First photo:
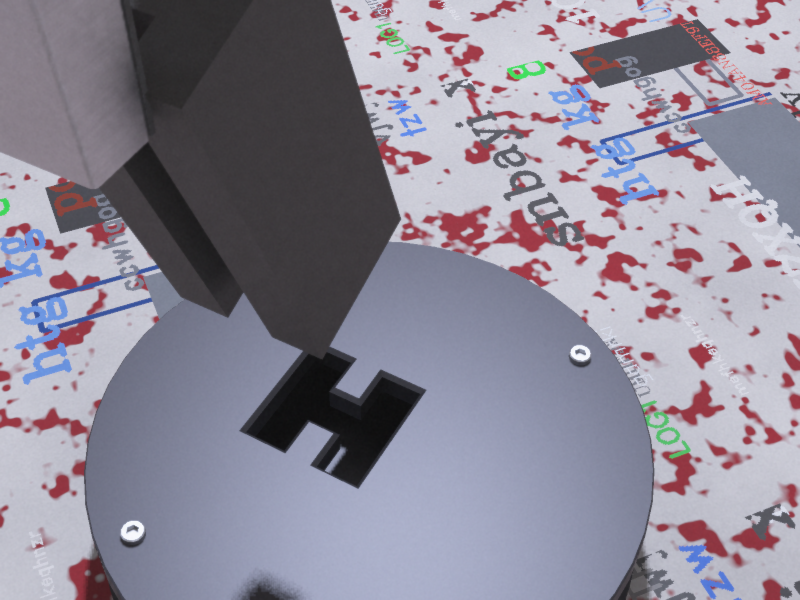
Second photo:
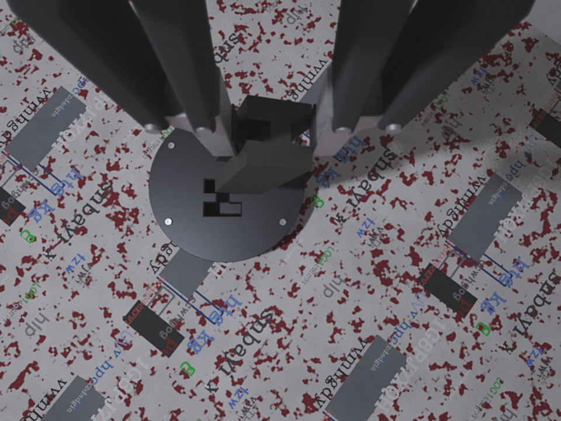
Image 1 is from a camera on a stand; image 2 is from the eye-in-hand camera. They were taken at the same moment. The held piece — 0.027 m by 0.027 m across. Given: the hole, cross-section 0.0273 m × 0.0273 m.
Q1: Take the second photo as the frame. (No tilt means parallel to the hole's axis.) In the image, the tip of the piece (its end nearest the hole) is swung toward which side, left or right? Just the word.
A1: left

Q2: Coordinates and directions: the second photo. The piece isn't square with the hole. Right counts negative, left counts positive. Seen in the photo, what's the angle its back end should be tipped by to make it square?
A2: 19°
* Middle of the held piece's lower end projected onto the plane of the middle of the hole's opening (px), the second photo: (247, 190)
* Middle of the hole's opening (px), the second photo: (222, 197)
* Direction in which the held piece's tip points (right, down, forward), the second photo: [-0.34, 0.10, 0.93]

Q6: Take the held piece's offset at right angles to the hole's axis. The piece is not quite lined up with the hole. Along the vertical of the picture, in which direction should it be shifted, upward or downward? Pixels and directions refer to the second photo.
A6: Downward
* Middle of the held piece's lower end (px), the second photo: (238, 170)
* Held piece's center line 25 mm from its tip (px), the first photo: (250, 179)
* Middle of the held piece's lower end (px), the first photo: (291, 258)

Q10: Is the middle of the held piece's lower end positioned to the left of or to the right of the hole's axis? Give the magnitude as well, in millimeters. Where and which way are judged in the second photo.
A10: 19 mm right

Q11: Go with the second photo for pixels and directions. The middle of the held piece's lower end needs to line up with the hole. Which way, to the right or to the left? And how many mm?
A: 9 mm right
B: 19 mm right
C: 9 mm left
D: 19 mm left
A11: D

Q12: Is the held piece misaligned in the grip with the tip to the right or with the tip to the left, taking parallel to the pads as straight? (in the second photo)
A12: Left
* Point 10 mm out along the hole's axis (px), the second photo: (220, 195)
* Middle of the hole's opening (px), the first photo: (334, 410)
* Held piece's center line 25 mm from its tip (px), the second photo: (250, 159)
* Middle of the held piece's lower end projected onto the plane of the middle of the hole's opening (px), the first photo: (309, 486)
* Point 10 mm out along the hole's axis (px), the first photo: (332, 381)

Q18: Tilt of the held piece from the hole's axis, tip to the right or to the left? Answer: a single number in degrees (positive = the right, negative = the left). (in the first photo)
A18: 11

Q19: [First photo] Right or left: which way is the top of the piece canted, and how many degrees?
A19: Left, 11 degrees
